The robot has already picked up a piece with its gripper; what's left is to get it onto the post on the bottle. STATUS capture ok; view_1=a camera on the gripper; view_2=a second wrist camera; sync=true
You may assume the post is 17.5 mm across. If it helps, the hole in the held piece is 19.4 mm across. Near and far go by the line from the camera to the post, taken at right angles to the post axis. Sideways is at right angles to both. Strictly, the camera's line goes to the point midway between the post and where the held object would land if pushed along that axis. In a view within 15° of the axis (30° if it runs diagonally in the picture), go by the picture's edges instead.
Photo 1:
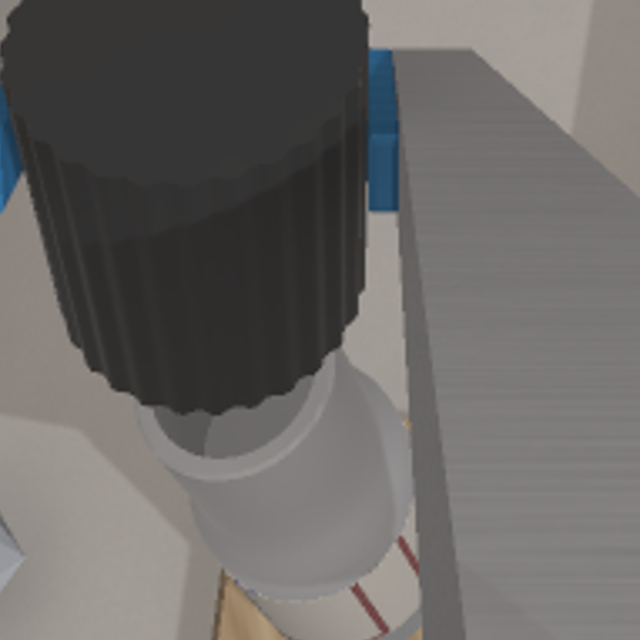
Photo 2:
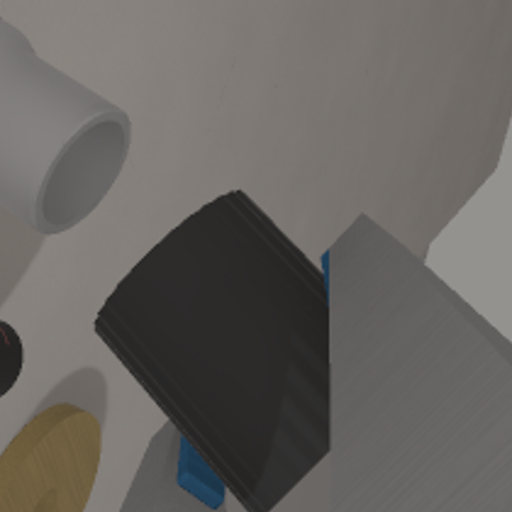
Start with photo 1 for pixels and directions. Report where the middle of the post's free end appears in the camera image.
(232, 370)
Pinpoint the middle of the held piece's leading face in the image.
(213, 268)
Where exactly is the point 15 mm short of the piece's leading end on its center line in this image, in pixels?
(199, 146)
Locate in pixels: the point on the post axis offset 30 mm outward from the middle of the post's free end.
(97, 170)
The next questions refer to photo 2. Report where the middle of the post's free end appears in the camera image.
(85, 173)
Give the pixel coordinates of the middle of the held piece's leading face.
(171, 261)
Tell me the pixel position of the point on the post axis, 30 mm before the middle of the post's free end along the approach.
(291, 311)
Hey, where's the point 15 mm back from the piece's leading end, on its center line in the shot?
(261, 360)
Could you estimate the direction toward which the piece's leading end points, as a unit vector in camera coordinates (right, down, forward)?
[-0.68, -0.67, 0.31]
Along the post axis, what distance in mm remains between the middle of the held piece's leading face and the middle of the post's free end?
14.8 mm
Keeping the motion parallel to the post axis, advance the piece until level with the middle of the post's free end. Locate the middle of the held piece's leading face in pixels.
(76, 195)
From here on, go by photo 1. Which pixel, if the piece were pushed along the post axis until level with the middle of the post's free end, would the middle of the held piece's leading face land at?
(269, 358)
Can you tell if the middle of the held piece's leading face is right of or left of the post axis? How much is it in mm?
3.0 mm right
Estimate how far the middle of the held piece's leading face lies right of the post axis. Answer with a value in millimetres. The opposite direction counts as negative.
+3.0
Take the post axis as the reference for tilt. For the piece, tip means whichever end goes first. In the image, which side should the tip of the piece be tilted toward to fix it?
Right
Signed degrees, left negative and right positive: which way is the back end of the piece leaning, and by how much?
+13.4°
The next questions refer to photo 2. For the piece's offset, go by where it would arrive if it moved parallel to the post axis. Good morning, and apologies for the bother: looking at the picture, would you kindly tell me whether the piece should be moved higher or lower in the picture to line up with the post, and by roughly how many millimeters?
Higher, by 2.8 mm
